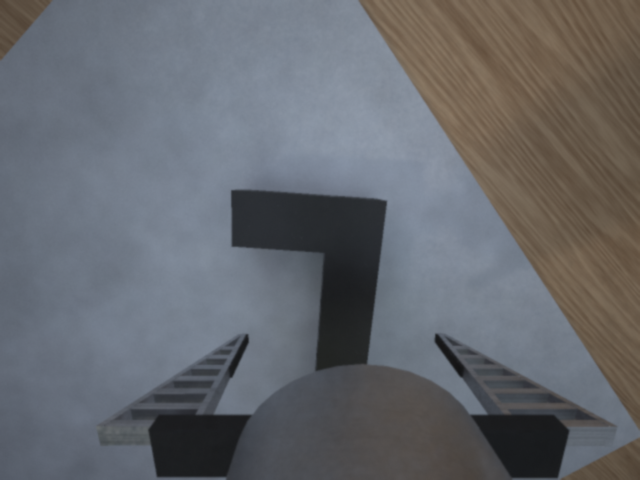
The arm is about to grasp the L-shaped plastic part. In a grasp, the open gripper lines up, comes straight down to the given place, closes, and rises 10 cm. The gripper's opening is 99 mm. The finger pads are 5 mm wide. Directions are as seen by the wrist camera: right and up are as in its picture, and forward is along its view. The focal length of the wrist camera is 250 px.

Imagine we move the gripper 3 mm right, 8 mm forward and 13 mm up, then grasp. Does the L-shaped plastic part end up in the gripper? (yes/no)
yes

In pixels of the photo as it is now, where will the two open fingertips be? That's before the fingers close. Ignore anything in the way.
(257, 308) and (433, 308)

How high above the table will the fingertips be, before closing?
16 mm

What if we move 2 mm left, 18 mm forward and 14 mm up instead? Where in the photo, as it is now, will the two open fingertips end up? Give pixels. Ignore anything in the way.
(254, 303) and (417, 302)
